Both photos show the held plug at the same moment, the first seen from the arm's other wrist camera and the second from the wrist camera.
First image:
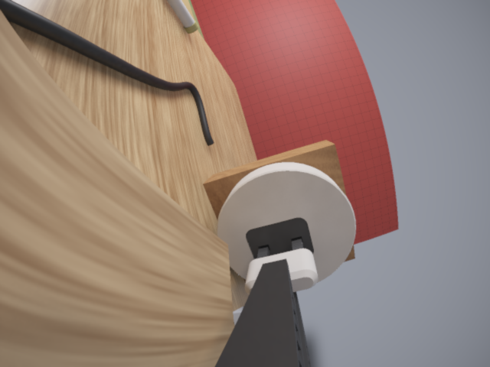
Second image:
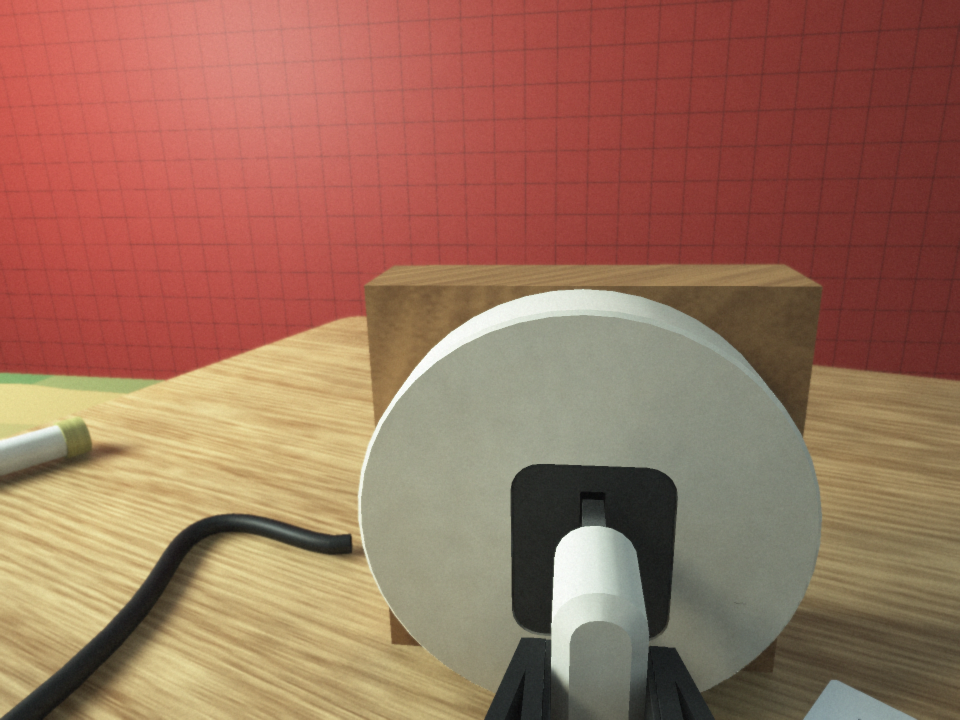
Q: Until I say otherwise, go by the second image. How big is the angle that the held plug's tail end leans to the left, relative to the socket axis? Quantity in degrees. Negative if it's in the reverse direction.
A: 0
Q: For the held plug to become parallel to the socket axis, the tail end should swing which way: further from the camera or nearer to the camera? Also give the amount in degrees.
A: 0 degrees
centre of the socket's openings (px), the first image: (280, 244)
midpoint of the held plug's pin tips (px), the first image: (280, 246)
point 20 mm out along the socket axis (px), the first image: (280, 263)
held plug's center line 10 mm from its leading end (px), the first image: (280, 255)
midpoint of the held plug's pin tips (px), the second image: (591, 561)
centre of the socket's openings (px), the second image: (591, 556)
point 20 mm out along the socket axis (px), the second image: (593, 621)
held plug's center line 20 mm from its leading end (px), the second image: (594, 628)
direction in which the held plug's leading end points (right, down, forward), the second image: [0.13, -0.30, 0.95]
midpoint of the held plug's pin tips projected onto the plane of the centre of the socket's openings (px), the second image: (591, 556)
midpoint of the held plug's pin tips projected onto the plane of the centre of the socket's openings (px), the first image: (280, 244)
